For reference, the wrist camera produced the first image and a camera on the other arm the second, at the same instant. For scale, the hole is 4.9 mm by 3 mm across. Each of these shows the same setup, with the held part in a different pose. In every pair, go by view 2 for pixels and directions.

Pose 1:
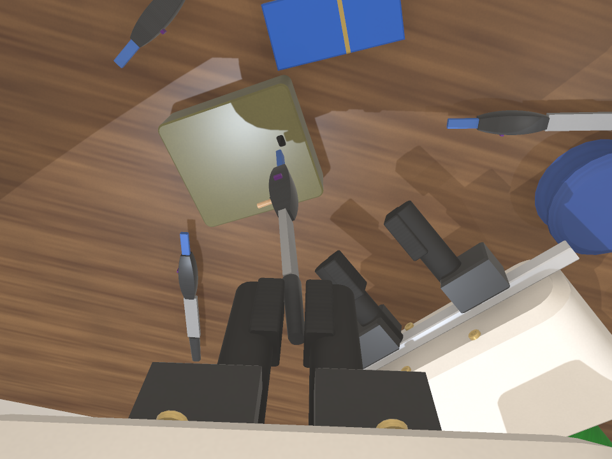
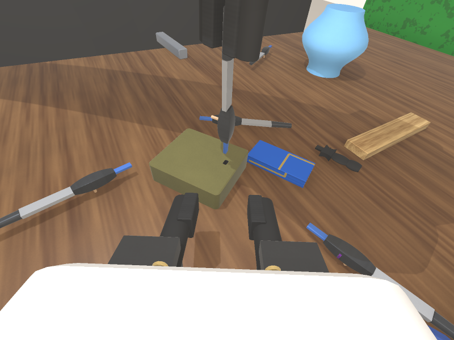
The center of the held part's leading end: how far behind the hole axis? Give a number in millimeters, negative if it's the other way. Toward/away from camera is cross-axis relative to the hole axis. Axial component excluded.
-1
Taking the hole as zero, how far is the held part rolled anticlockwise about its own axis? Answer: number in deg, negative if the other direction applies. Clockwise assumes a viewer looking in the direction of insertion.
2
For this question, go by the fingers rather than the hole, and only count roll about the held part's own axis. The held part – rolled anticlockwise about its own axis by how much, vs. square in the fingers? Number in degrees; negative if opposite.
21
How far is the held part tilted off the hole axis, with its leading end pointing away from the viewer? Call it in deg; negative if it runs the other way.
12
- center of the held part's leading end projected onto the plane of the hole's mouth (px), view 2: (224, 163)

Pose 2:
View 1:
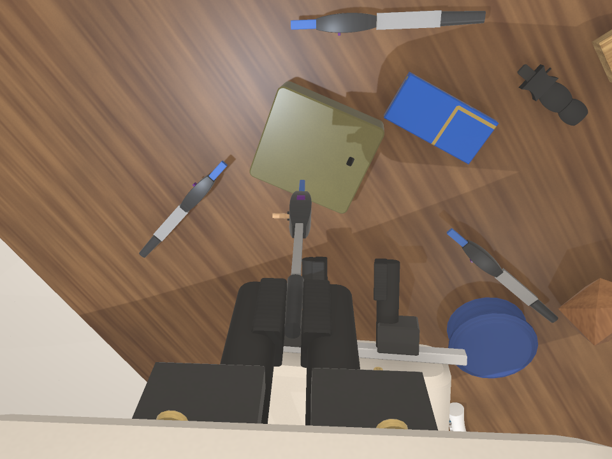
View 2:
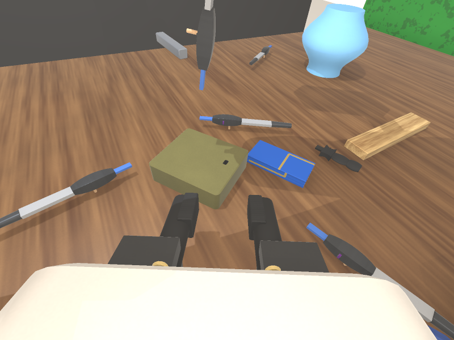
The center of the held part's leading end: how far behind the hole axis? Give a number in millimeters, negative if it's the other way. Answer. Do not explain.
9
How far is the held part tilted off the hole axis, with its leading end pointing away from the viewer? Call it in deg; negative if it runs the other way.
3
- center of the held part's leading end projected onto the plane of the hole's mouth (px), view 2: (203, 153)
